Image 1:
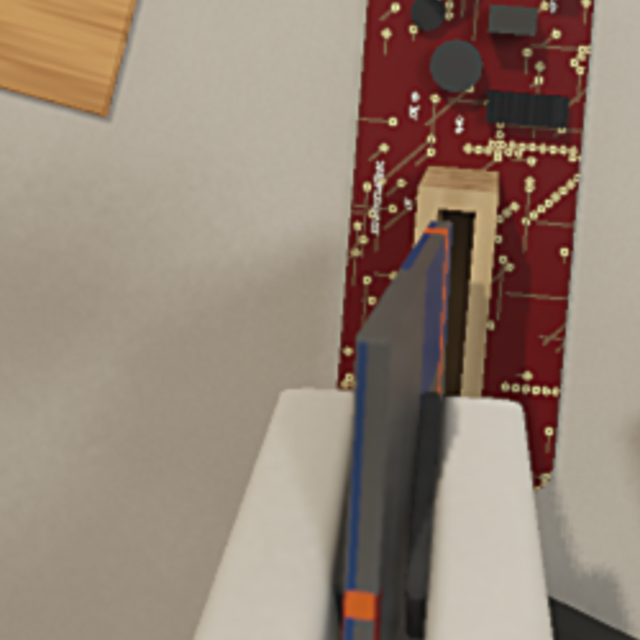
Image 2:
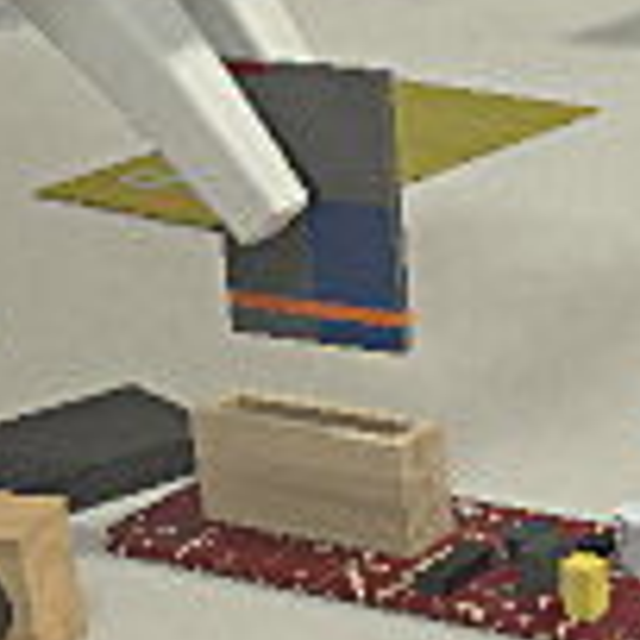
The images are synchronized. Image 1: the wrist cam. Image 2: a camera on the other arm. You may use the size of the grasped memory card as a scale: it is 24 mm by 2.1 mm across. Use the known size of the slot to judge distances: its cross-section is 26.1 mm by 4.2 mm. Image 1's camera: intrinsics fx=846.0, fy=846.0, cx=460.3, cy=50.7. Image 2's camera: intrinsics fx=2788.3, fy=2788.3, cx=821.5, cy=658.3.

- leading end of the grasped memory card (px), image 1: x=435, y=342
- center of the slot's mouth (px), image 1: x=446, y=329
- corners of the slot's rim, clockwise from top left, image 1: x=437, y=208, x=476, y=211, x=456, y=449, x=418, y=445
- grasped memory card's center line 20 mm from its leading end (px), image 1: x=398, y=441
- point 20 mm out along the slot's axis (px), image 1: x=432, y=411
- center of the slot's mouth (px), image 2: x=314, y=416
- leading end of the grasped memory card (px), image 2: x=321, y=341
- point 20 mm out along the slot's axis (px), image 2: x=292, y=251
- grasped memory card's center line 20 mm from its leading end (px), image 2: x=305, y=170
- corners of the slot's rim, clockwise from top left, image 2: x=215, y=407, x=238, y=395, x=415, y=425, x=394, y=437
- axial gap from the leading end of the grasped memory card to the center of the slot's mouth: 9 mm
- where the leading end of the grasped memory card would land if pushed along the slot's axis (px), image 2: x=330, y=416
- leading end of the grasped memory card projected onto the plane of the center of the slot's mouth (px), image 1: x=442, y=311

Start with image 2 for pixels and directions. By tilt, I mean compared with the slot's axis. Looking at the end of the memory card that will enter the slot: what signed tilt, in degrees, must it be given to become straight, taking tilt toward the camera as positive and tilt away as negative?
-3°

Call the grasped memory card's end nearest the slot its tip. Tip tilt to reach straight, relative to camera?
3° away from the camera.

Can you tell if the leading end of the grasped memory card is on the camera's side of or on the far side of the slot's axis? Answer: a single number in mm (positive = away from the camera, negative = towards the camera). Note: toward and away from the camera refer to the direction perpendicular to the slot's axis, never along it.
-1

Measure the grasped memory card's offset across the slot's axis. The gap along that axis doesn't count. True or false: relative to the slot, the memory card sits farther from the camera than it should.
False

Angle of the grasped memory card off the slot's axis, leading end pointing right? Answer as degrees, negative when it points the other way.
-2

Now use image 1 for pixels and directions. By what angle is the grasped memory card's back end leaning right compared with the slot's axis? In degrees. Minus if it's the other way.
-3

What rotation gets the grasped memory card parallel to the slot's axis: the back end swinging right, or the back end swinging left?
right
